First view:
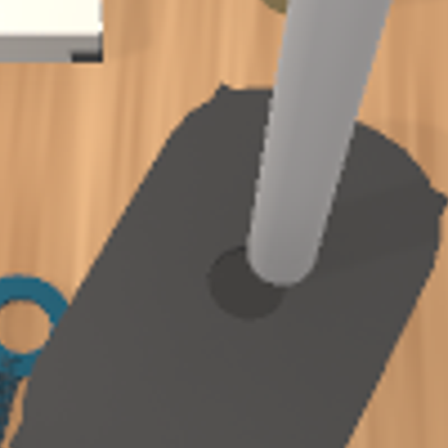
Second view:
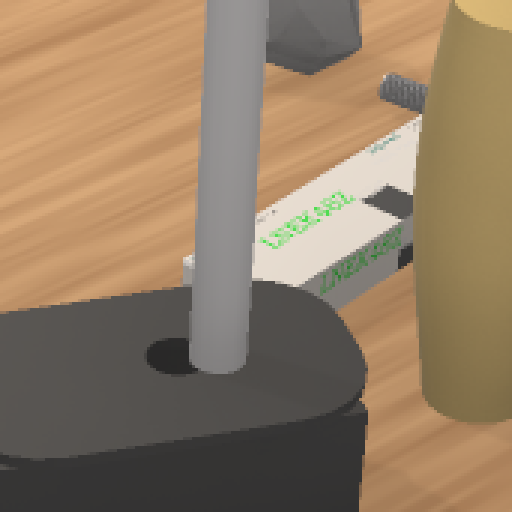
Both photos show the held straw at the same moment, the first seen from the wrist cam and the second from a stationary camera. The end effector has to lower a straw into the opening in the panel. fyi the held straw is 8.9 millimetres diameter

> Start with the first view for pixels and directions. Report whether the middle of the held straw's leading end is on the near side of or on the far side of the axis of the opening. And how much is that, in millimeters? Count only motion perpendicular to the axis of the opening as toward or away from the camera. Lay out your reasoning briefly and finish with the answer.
The first view: tip at (281, 253), opening at (247, 283)
The second view: tip at (217, 357), opening at (177, 356)
Let g be the gap along the axis, d the offset away from the first view's camera, and s the offset to the right in the first view
s ≈ 3.6 mm
In the first view it looks 4.8 mm out along the axis: 0.28 g + 0.96 d - 0.03 s = 4.8
In the second view it looks 0.1 mm out along the axis: 0.82 g + 0.32 d - 0.47 s = 0.1
Solving: g = 0.2 mm, d = 5.0 mm
Answer: far side, 5.0 mm

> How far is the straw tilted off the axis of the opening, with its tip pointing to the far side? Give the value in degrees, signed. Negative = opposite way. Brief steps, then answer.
Tip at (281, 253)
50 mm back along its center line: (312, 116)
If it were straight, that would be at (311, 117)
The difference has a component of 1.4 px to the far side
At about 8.7 px/mm, that's 1.4 / 8.7 = 0.2 mm
Its top leans asin(0.2 / 50) = 0° that way
Answer: 0
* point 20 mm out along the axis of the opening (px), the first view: (254, 238)
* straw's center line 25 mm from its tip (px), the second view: (225, 219)
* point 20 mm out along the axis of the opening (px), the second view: (181, 247)
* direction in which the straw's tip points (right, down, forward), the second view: [0.00, 0.77, 0.63]
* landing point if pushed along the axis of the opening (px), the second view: (217, 358)
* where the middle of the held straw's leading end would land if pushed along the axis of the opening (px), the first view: (281, 253)
